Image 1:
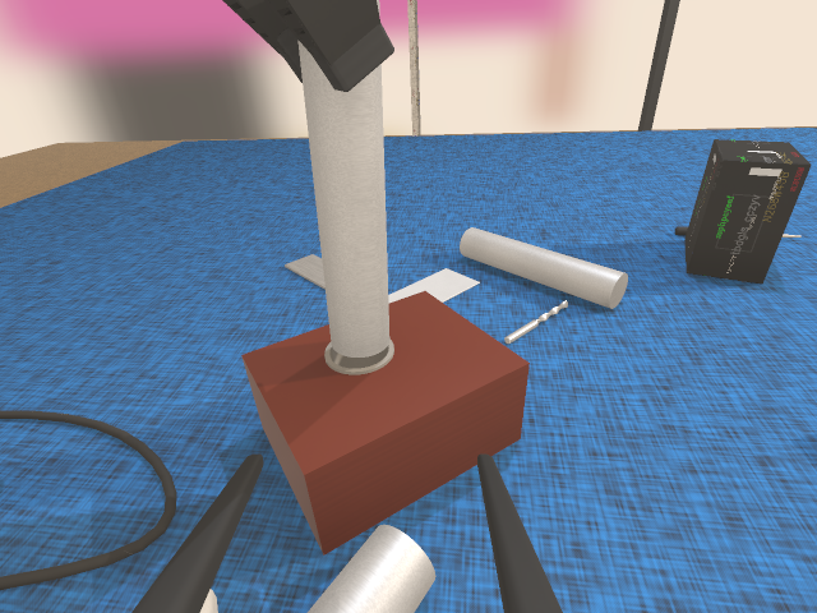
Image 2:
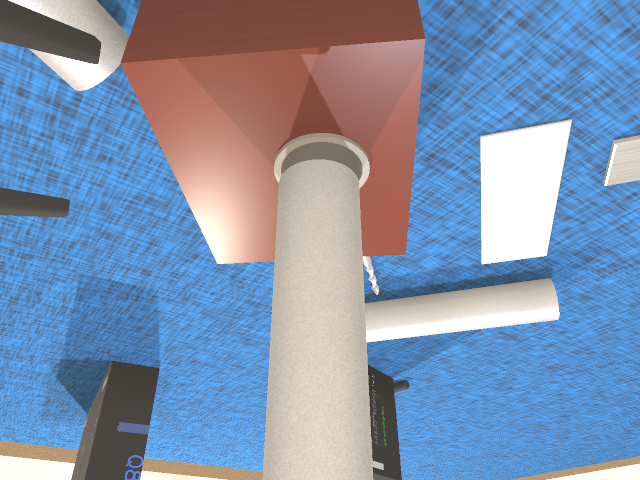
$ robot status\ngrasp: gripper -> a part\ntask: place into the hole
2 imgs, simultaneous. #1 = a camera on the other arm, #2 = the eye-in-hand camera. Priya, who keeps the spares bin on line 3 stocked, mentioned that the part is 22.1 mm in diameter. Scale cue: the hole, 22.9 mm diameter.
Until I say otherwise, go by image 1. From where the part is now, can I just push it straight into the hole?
Not yet. Swing the part's tail end 2 degrees left, pivoting on its tip. Move the part 0.9 mm left and 0.6 mm farther from the camera. Then guide it straight in.
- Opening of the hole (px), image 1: [359, 349]
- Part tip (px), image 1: [360, 340]
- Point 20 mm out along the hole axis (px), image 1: [353, 305]
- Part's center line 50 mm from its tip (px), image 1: [351, 212]
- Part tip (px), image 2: [318, 185]
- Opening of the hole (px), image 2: [321, 171]
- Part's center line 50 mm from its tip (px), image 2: [318, 362]
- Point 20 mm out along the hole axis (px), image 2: [322, 229]
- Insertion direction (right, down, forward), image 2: [0.00, -0.83, 0.56]
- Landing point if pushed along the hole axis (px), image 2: [318, 172]
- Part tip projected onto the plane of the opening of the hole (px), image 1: [361, 350]
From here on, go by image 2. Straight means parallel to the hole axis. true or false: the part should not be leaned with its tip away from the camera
false
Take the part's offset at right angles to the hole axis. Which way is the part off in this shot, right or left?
It's off to the left.
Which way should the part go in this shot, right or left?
It should go right.
